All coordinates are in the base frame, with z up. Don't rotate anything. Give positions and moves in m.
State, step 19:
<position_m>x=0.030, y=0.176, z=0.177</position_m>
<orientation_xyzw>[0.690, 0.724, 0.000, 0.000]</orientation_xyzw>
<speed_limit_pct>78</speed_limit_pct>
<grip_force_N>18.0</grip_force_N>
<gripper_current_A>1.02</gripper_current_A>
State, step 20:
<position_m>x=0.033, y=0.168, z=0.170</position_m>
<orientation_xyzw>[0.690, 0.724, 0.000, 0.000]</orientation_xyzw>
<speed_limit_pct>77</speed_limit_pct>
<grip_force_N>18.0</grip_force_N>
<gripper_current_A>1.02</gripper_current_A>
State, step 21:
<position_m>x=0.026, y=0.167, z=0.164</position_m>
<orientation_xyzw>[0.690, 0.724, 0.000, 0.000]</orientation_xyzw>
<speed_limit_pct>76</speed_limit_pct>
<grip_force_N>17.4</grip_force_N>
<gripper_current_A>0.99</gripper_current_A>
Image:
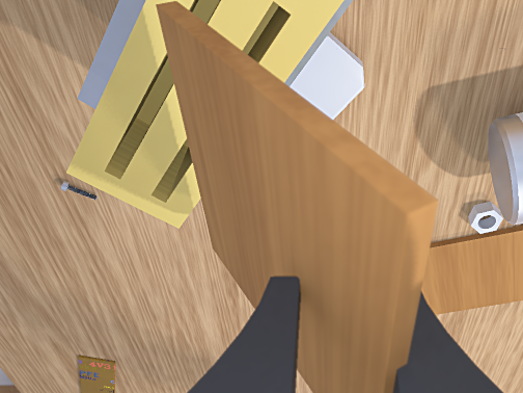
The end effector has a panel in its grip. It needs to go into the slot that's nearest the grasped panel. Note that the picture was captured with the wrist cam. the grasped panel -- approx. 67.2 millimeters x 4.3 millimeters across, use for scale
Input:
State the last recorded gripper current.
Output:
0.99 A

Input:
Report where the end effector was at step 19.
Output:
x=0.030, y=0.176, z=0.177

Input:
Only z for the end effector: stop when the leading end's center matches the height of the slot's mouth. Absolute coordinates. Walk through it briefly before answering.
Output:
Now at x=0.026, y=0.167, z=0.164
Move by x=0.000, y=0.000, z=-0.011
x: 0.026 + 0.000 = 0.026
y: 0.167 + 0.000 = 0.167
z: 0.164 - 0.011 = 0.153
Answer: x=0.026, y=0.167, z=0.153
